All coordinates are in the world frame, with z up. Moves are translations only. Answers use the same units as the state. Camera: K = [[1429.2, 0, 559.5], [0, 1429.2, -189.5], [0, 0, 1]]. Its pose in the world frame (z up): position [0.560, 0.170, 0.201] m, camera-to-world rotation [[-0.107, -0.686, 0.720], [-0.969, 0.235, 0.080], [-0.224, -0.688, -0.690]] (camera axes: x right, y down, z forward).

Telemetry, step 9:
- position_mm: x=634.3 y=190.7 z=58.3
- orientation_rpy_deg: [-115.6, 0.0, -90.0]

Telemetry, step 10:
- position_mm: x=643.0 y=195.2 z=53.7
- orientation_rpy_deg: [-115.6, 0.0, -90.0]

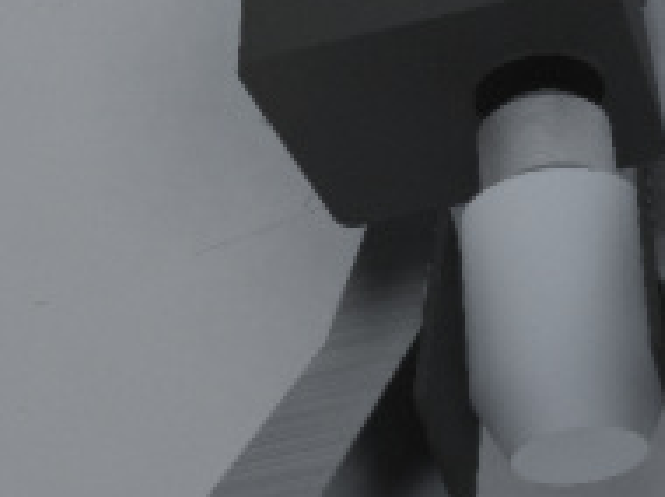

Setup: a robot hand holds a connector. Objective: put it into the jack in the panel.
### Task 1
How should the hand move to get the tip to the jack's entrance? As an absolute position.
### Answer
x=646.2 y=195.2 z=53.7

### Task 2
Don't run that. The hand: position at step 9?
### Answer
x=634.3 y=190.7 z=58.3

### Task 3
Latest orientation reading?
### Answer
[-115.6, 0.0, -90.0]

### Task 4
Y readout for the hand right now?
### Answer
195.2
